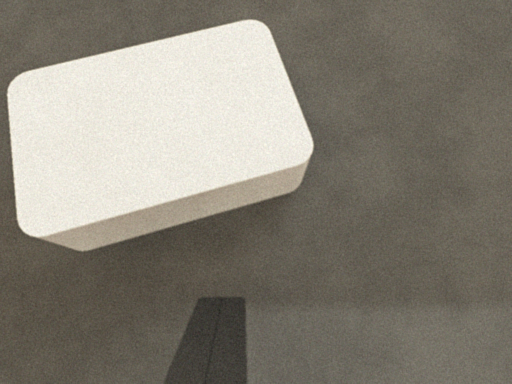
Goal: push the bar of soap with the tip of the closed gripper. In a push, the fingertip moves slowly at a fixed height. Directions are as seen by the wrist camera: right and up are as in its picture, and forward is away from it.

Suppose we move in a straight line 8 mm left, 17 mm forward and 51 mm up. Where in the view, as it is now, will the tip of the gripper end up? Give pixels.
(206, 145)

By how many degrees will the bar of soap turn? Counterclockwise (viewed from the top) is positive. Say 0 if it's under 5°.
12

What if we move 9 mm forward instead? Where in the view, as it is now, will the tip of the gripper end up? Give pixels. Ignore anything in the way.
(225, 295)

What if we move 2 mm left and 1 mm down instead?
(217, 307)

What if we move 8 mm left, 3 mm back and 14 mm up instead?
(195, 261)

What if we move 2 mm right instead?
(229, 304)

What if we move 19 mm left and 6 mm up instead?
(159, 285)
